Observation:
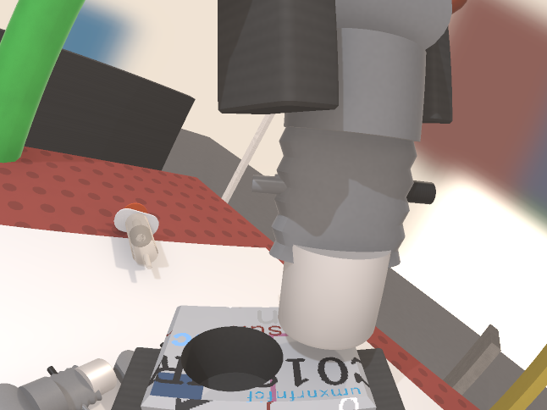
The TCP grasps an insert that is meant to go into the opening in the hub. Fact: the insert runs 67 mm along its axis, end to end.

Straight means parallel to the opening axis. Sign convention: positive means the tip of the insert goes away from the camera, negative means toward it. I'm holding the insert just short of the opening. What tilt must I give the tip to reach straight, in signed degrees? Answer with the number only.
5

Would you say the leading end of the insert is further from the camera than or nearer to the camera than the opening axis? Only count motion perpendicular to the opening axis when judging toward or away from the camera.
Further
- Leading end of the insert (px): (325, 323)
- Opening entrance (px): (232, 355)
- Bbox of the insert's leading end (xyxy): [279, 302, 370, 349]
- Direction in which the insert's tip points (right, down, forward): [-0.08, 0.98, 0.19]
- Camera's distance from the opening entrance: 6.9 cm
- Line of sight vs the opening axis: 49°
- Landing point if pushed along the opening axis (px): (323, 344)
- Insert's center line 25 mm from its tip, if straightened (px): (337, 195)
